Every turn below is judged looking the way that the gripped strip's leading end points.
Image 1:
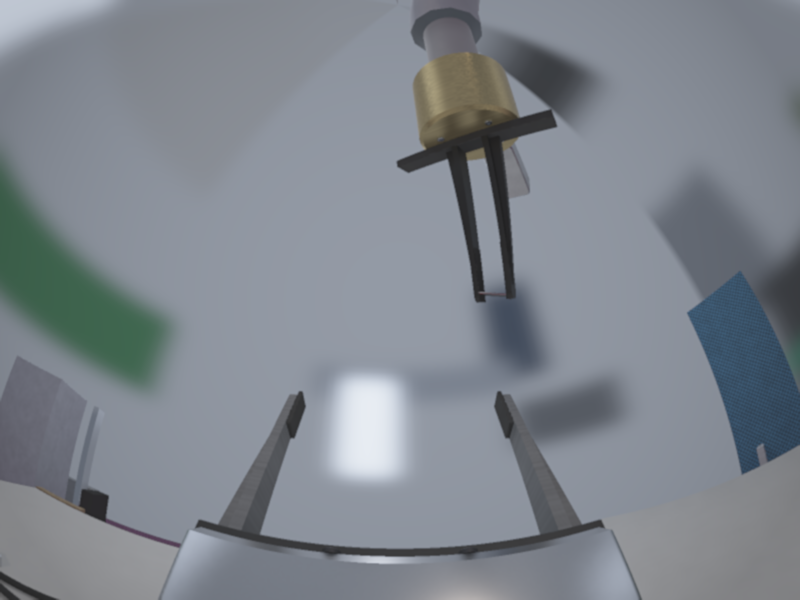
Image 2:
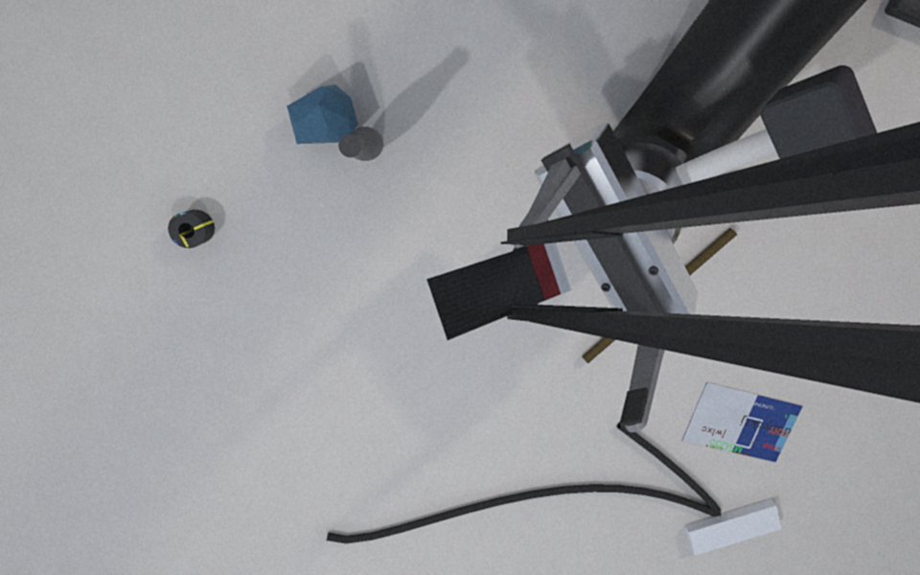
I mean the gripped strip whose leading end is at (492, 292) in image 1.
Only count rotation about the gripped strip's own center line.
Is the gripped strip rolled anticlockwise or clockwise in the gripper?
anticlockwise
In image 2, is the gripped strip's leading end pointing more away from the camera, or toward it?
away
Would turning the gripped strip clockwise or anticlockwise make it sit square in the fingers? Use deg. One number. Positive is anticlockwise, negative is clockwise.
-9
